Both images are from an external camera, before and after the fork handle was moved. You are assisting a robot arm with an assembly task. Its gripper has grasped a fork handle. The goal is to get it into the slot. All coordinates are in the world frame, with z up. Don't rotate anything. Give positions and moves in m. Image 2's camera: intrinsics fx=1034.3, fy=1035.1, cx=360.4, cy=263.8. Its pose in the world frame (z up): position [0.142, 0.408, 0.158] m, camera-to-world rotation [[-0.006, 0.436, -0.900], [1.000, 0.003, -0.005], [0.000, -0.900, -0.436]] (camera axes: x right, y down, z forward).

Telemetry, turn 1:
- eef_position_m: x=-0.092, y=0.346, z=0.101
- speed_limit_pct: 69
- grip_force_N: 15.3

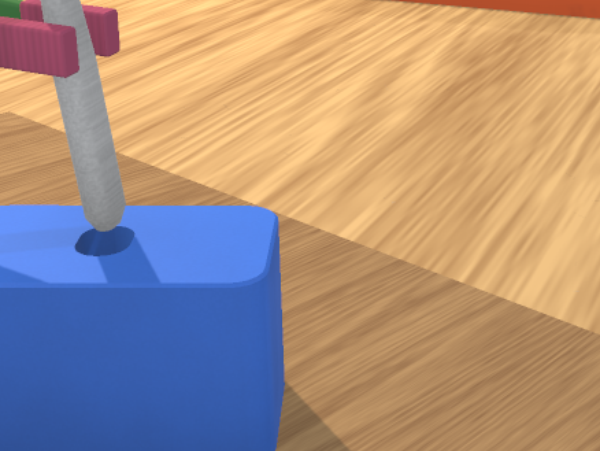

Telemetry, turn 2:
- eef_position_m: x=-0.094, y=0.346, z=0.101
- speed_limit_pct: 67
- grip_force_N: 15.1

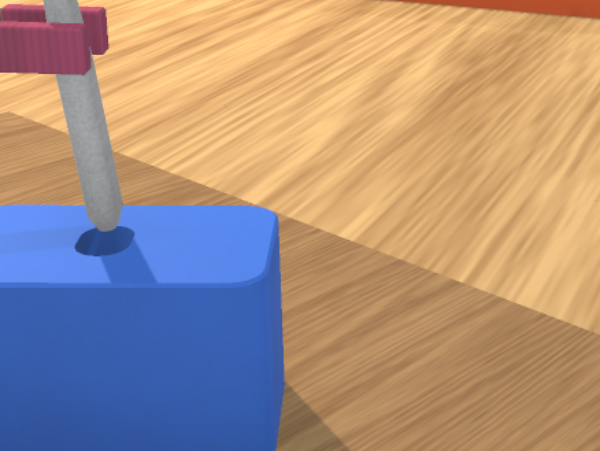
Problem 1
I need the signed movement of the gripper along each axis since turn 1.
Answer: x=-0.002, y=0.000, z=0.000
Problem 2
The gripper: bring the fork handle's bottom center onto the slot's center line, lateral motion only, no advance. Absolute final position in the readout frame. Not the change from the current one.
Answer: x=-0.089, y=0.346, z=0.101
